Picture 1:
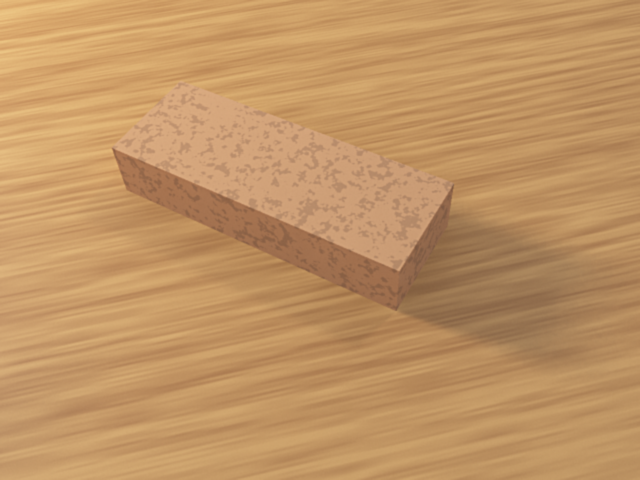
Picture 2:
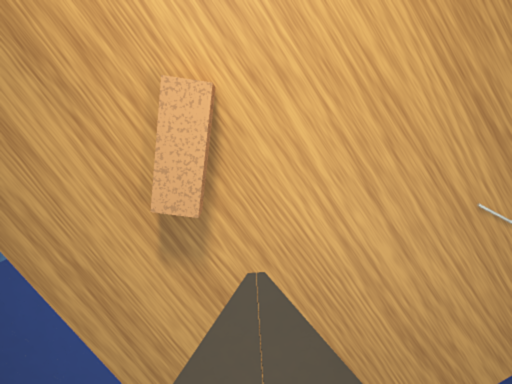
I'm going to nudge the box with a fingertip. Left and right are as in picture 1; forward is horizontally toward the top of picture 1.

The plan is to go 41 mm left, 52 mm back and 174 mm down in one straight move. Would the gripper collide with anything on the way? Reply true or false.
true
